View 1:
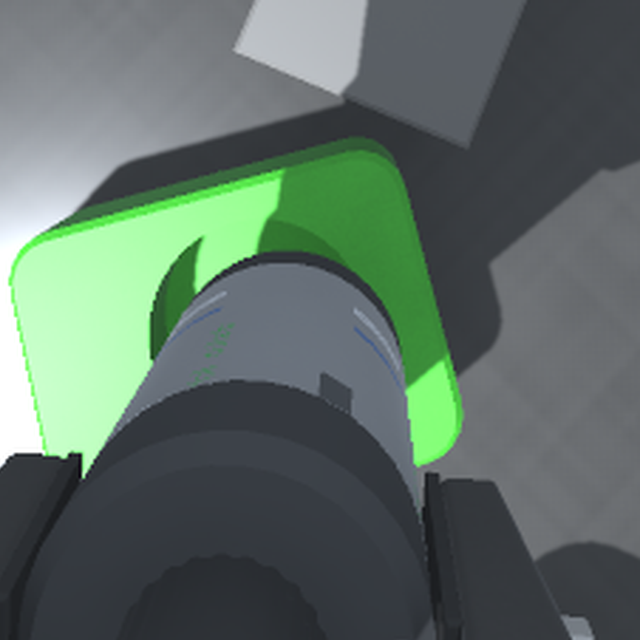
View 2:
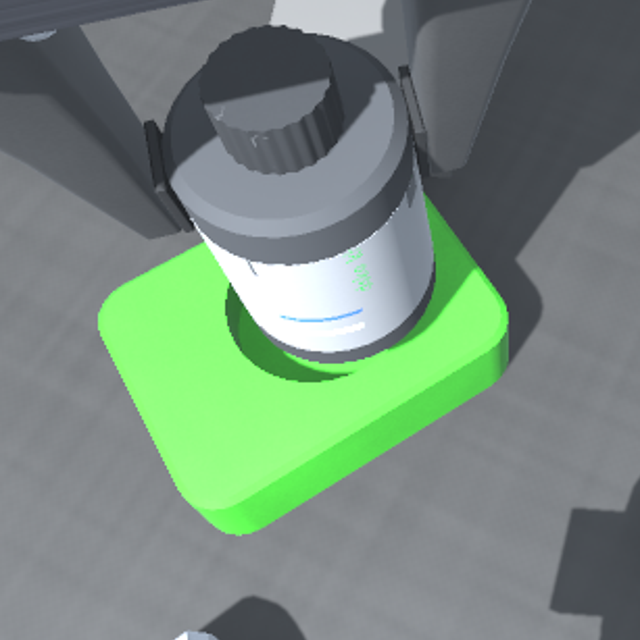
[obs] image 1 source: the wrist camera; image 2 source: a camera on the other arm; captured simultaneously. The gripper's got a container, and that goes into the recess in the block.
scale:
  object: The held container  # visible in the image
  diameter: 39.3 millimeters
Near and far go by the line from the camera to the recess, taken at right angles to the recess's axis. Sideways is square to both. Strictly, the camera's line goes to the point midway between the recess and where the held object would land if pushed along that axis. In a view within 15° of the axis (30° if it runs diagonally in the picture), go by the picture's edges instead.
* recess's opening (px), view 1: (258, 331)
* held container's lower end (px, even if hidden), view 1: (287, 362)
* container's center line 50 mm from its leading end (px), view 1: (237, 593)
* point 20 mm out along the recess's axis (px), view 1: (242, 382)
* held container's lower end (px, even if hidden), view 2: (342, 278)
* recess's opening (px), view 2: (319, 295)
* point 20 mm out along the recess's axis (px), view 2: (301, 250)
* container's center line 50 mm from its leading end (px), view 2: (293, 150)
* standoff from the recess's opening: 0.008 m
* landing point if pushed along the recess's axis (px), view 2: (348, 295)
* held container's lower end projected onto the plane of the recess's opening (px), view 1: (291, 344)
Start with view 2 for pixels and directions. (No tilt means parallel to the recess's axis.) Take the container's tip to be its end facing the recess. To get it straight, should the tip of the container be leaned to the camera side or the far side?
Lean it 2° to the camera side.
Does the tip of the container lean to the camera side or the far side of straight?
It leans to the far side, by 2°.
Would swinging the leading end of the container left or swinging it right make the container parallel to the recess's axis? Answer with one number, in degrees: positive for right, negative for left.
-1
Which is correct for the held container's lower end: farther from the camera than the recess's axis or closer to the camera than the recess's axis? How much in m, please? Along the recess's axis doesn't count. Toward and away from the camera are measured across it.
closer, 0.003 m
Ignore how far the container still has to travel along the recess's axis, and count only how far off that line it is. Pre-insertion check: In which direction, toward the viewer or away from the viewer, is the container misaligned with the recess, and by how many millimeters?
Toward the viewer, 3 mm
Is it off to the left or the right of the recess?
right
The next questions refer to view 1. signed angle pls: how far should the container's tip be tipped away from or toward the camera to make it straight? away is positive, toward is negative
+2°
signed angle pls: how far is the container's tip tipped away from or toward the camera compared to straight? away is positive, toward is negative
-2°
